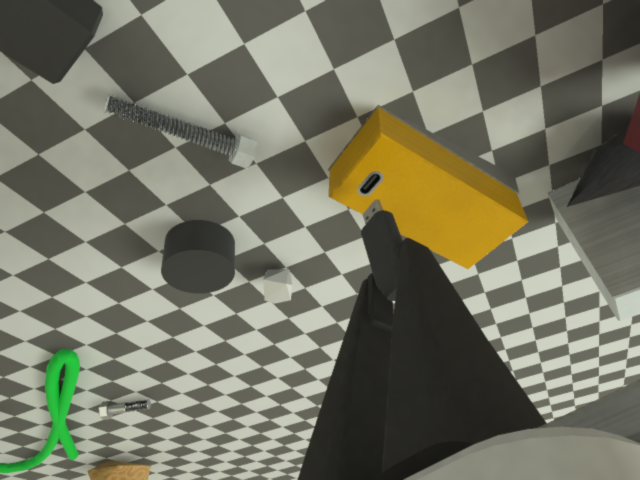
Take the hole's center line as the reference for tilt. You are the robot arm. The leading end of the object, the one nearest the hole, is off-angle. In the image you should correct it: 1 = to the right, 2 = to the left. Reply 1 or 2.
1
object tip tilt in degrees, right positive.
-11
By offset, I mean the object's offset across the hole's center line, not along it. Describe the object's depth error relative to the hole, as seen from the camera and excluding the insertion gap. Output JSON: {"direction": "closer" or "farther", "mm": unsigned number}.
{"direction": "farther", "mm": 3.7}
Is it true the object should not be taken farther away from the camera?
Yes
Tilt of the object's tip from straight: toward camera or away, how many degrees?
Toward, 6°
